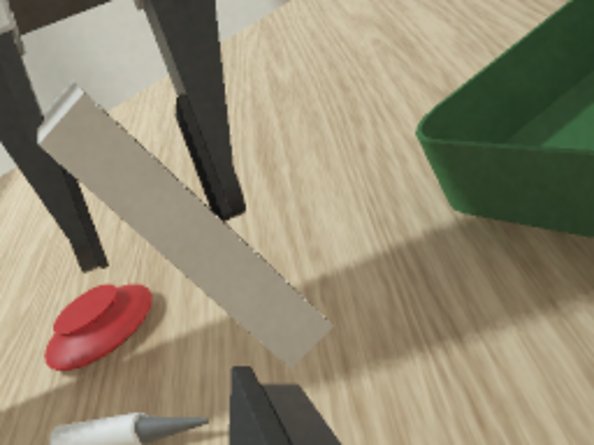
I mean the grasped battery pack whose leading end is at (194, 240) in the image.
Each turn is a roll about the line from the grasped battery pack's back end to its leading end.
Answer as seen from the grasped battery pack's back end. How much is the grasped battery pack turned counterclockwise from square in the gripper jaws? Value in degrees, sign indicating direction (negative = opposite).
-28

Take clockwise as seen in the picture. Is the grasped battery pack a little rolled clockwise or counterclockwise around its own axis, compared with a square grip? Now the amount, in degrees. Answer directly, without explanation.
Counterclockwise, 28°

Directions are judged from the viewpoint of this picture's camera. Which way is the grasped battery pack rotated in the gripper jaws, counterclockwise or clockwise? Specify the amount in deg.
Counterclockwise, 28°
